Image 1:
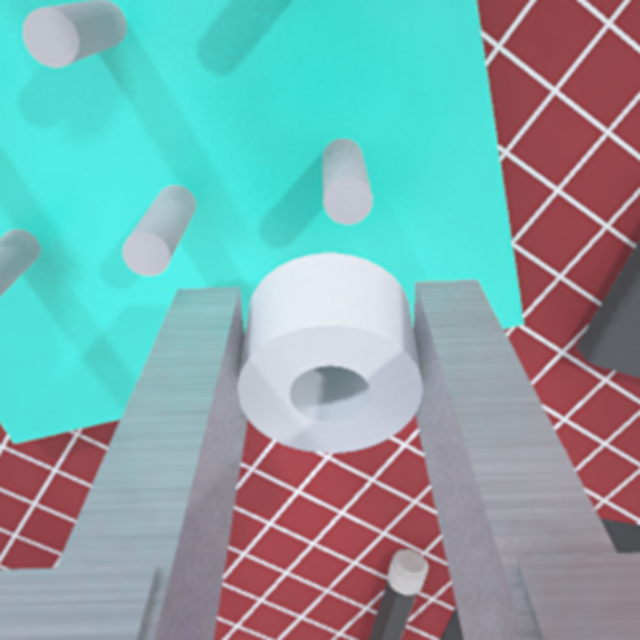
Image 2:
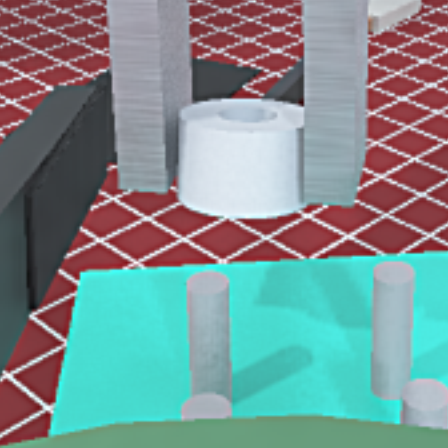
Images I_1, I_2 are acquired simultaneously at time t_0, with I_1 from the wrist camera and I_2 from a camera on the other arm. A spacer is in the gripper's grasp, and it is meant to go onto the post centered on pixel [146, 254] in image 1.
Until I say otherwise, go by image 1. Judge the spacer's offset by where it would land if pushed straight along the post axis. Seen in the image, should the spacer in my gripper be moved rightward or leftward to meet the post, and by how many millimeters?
Leftward, 32 mm

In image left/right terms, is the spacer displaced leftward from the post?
No

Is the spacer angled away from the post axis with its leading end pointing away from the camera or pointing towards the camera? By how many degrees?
Towards, 11°
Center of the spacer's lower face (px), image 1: x=329, y=319
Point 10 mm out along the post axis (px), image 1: x=131, y=279
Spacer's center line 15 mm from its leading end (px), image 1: x=329, y=385
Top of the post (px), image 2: x=393, y=272
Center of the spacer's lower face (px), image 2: x=244, y=196
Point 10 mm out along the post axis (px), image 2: x=395, y=226
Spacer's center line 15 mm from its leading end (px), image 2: x=247, y=123
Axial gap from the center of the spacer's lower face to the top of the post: 9 mm
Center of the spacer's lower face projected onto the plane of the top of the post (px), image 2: x=245, y=236
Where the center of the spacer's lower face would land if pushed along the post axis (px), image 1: x=328, y=294

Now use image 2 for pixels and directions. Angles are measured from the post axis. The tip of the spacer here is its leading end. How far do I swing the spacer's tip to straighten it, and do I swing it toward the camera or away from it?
11°, away from the camera

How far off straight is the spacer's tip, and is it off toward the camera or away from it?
11°, toward the camera
